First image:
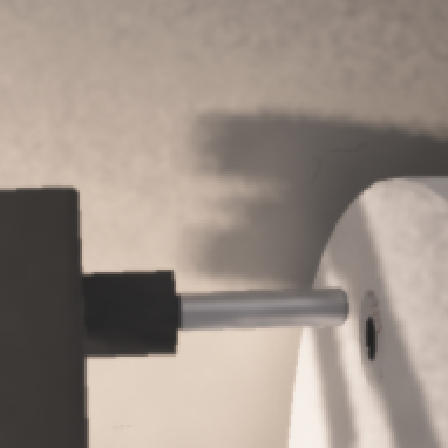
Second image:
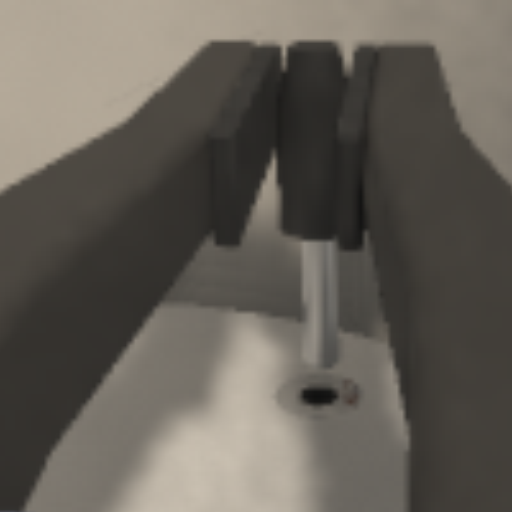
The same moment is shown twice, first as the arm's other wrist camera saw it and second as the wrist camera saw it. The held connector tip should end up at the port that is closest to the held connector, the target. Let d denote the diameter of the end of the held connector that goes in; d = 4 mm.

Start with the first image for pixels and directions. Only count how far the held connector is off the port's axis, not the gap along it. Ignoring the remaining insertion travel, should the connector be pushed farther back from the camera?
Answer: No.

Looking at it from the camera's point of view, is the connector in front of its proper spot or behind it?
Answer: behind

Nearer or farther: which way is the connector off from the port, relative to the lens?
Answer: Farther

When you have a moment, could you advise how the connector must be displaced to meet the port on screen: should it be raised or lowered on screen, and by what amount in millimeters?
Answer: Lowered, 3.4 mm
